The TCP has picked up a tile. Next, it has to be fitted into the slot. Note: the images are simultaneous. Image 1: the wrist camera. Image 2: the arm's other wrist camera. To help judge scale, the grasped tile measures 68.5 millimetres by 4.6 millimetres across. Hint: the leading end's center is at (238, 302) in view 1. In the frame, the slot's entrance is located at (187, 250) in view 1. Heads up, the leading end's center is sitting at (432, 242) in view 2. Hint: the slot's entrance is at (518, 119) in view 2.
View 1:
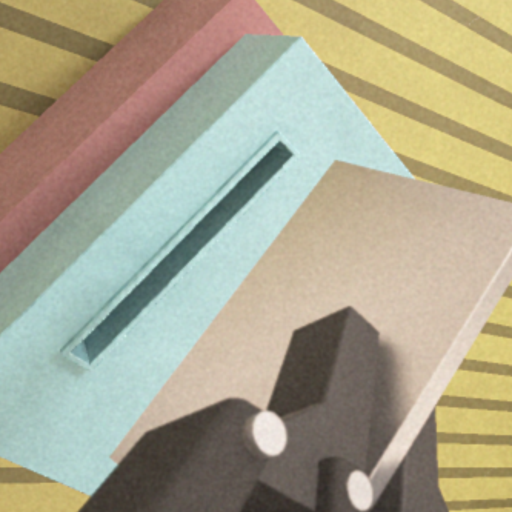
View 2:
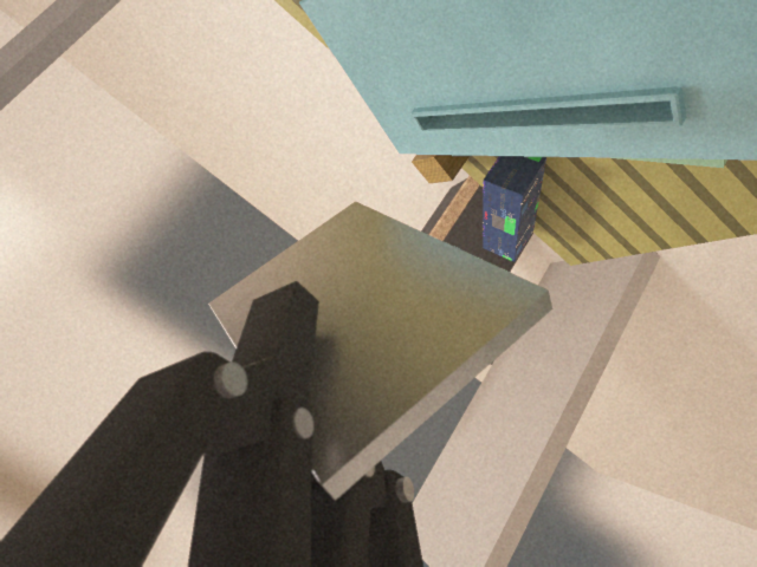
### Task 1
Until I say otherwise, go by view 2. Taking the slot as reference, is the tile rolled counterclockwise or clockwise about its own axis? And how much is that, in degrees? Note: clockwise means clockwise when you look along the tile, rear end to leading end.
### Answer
0.0°
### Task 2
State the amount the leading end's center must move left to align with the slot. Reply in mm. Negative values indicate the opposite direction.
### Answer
-0.9
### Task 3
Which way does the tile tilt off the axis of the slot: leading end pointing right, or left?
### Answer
right
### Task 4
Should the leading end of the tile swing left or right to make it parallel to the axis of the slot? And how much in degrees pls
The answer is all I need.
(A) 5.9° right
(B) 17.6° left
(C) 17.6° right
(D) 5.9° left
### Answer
B
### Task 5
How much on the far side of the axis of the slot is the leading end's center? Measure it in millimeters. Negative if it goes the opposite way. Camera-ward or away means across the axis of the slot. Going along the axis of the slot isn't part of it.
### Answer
1.1
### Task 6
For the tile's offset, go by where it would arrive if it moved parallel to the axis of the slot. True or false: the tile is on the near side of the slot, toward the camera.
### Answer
False
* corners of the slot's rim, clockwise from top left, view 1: (280, 140), (294, 155), (90, 364), (70, 353)
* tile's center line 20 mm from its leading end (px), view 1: (305, 335)
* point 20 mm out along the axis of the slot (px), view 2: (479, 178)
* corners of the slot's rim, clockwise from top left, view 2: (415, 117), (669, 101), (672, 122), (422, 130)
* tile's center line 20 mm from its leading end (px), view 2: (363, 293)
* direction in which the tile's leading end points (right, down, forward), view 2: [0.77, -0.59, 0.24]
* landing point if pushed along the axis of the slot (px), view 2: (513, 119)
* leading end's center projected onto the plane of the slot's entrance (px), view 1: (191, 245)
